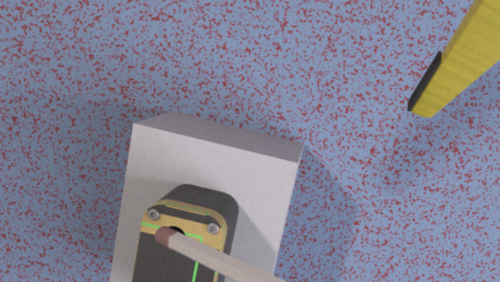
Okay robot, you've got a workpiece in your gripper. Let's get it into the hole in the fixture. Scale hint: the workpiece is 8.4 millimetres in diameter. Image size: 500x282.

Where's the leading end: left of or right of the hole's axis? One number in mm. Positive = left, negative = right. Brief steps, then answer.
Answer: Leading end at [162, 234], hole at [173, 238]
Gap along the axis ≈ 10.3 mm
Pushed straight in, it lands at [169, 227]
Its miss has a component of 3.8 px left
Scale that way ≈ 2.09 px/mm
Offset = 3.8 / 2.09 = 1.8 mm
Answer: 1.8

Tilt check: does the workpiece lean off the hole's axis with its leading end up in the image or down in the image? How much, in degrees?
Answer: down, 1°

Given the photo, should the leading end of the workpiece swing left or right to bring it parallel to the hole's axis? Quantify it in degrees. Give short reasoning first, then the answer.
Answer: Leading end at [162, 234]
50 mm back along its center line: [220, 262]
If it were straight, that would be at [120, 277]
The difference has a component of 89.8 px right
At about 2.64 px/mm, that's 89.8 / 2.64 = 34.0 mm
Its tail end leans asin(34.0 / 50) = 43° that way, so its leading end points left
Answer: right, 43°

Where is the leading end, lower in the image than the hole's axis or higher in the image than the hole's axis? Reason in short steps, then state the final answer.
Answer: Leading end at [162, 234], hole at [173, 238]
Gap along the axis ≈ 10.3 mm
Pushed straight in, it lands at [169, 227]
Its miss has a component of 10.1 px up in the image
Scale that way ≈ 2.01 px/mm
Offset = 10.1 / 2.01 = 5.0 mm
Answer: higher

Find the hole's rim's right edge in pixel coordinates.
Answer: [186, 238]

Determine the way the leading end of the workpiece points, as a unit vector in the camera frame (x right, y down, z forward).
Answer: [-0.66, -0.17, 0.73]

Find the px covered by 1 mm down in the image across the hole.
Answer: 2.0

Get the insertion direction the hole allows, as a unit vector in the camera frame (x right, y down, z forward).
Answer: [0.03, -0.25, 0.97]

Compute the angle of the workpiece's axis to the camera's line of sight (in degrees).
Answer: 29°
